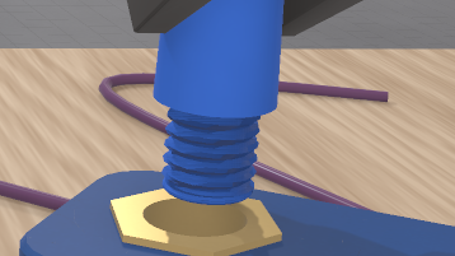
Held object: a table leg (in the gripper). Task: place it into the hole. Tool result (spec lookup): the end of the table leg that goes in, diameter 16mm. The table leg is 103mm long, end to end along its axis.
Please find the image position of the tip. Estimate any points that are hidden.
(207, 189)

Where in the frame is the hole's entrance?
(195, 216)

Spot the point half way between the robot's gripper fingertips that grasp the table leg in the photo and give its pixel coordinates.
(205, 10)

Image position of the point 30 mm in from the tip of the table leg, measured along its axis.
(222, 16)

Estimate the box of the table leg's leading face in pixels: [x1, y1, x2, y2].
[164, 175, 249, 205]

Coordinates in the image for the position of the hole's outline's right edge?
(247, 220)

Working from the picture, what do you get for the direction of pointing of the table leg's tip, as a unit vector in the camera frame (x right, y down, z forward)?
[-0.11, 0.95, 0.29]

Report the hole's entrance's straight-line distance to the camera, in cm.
21.3 cm

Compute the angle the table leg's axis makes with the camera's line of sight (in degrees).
70.0 degrees

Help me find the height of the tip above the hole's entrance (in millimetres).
2 mm

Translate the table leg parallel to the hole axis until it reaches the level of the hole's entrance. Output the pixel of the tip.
(206, 202)

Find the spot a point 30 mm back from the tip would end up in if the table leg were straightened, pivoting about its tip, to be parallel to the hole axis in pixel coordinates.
(222, 16)

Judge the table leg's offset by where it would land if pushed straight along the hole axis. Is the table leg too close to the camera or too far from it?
Too far

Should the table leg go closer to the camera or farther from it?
Closer

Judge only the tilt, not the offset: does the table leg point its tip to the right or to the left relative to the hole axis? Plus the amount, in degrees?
0.0 degrees

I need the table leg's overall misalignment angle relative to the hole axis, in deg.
0.0 degrees
